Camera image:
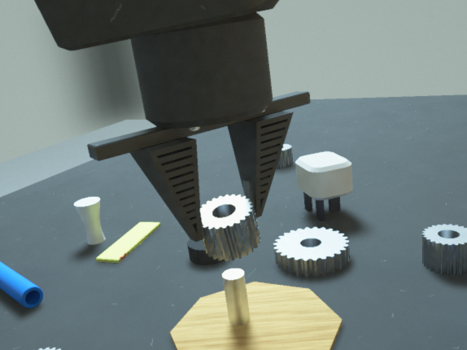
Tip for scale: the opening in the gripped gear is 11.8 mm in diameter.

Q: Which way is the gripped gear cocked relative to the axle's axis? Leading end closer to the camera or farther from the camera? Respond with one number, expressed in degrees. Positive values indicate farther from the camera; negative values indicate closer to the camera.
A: 11
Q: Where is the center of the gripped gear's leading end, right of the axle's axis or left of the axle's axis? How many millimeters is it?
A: Right, 1.9 mm
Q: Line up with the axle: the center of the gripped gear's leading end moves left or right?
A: Left
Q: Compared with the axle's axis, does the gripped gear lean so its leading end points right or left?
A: Right
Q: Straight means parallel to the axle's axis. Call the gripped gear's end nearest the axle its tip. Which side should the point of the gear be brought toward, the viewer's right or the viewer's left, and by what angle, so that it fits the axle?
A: The viewer's left, 6°
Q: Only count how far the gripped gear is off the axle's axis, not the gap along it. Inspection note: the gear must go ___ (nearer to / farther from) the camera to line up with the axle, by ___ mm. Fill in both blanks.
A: Farther from, 2.6 mm
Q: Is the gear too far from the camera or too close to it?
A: Too close to the camera, by 2.6 mm.
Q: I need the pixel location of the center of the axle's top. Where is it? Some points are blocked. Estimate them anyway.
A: x=233, y=273
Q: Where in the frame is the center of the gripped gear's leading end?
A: x=232, y=242
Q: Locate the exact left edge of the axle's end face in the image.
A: x=222, y=275
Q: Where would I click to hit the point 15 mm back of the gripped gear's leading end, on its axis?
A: x=225, y=217
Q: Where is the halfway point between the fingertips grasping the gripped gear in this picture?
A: x=227, y=227
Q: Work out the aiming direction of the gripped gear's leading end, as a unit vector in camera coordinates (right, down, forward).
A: [0.23, 0.84, 0.49]
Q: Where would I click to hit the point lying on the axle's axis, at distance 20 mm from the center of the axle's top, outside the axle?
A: x=228, y=238
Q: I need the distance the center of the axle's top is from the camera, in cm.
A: 25.4 cm
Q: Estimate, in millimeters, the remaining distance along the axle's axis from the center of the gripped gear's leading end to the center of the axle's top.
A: 18.6 mm
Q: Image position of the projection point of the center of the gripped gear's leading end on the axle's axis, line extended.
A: x=228, y=240
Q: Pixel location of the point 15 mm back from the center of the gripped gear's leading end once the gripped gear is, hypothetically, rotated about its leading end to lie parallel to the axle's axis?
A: x=228, y=214
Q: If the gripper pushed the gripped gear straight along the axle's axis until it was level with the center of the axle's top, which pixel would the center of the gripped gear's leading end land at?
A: x=237, y=275
